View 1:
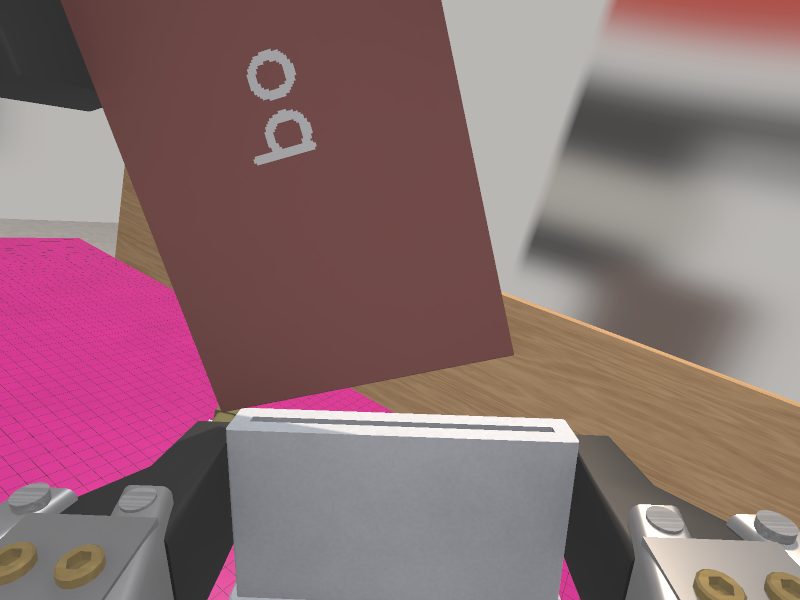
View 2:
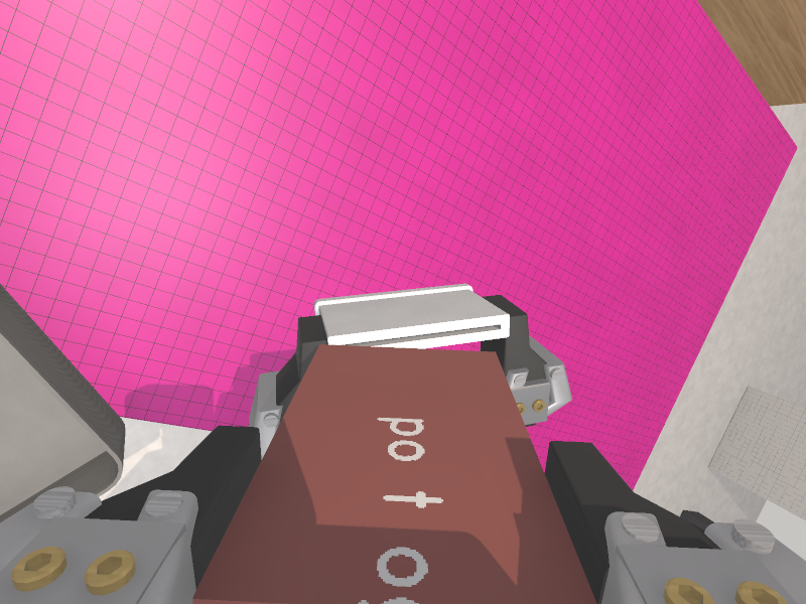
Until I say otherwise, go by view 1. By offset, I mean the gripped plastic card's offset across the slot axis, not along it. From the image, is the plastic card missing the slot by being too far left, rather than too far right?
Yes
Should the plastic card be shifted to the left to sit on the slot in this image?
No
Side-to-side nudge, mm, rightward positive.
7 mm
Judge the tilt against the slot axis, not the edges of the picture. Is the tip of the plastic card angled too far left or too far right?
Too far right
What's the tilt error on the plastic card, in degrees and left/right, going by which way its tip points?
16.0° right
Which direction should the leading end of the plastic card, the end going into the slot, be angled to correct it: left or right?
left
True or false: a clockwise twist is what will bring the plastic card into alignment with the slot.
False
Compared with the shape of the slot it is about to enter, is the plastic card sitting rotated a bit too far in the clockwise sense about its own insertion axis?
Yes
